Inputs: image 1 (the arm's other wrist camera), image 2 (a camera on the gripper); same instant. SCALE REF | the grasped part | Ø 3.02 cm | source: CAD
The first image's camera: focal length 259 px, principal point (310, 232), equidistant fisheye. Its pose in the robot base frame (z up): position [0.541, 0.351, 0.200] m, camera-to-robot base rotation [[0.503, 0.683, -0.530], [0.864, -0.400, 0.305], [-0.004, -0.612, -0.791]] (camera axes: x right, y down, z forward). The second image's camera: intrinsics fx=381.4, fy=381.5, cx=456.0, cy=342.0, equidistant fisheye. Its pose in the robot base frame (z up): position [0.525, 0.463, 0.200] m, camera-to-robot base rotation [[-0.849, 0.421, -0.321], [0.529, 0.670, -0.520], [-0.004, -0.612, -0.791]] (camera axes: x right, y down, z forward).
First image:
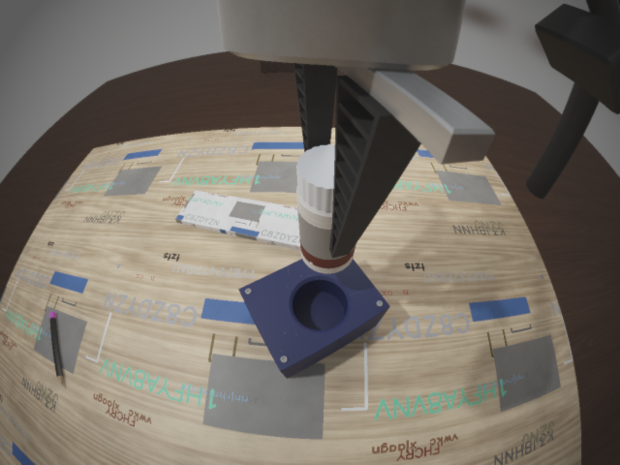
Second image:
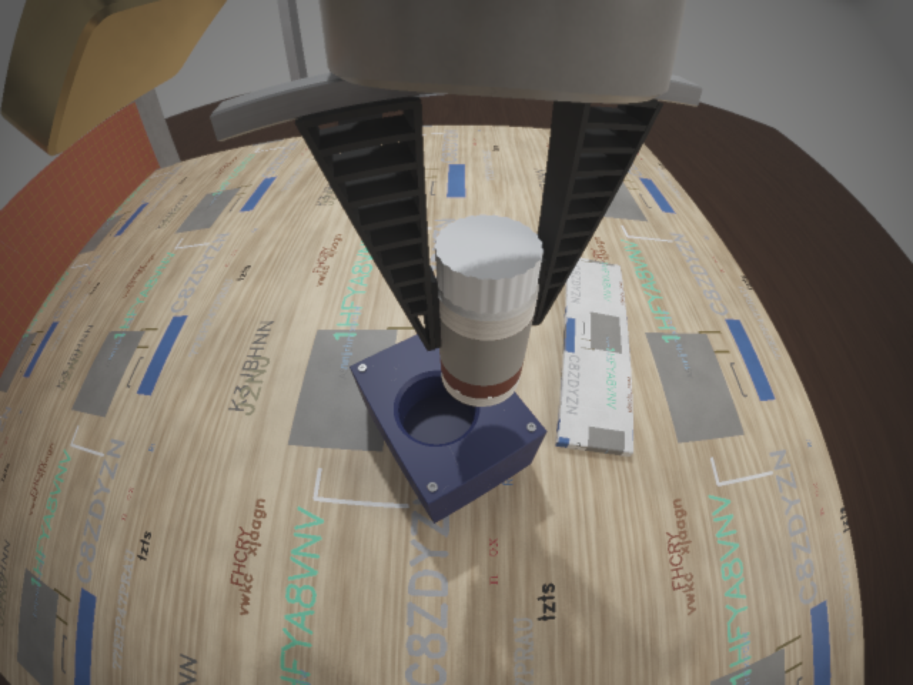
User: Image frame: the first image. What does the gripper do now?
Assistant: Shift the grasped part 0.0188 m toward the camera. Then slide it straight in.
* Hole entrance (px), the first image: (320, 303)
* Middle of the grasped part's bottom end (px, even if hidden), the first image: (327, 252)
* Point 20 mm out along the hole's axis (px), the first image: (321, 289)
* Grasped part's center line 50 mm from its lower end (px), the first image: (331, 187)
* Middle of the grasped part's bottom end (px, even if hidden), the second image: (480, 374)
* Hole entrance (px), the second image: (436, 406)
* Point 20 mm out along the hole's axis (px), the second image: (434, 383)
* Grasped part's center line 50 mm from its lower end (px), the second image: (487, 278)
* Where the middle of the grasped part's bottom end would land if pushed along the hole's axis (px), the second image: (477, 412)
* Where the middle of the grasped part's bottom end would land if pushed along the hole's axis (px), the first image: (324, 277)
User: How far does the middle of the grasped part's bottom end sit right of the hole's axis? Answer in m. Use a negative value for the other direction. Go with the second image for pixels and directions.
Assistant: 0.0186
